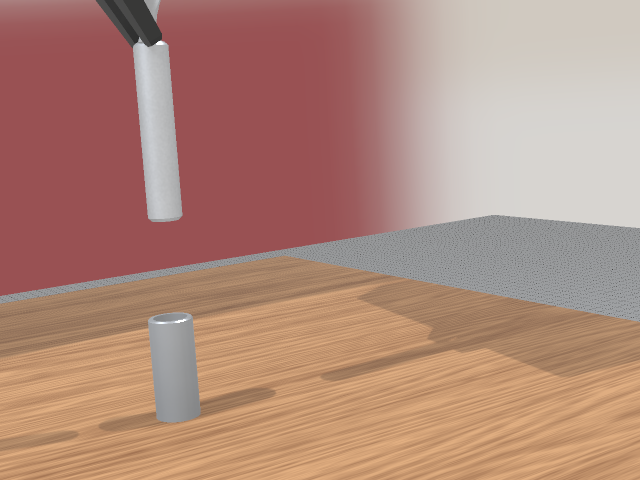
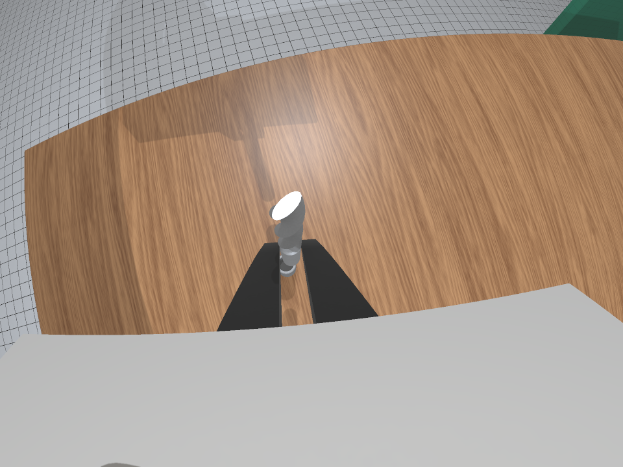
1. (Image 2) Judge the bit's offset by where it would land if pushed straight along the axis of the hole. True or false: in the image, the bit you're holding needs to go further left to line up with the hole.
True
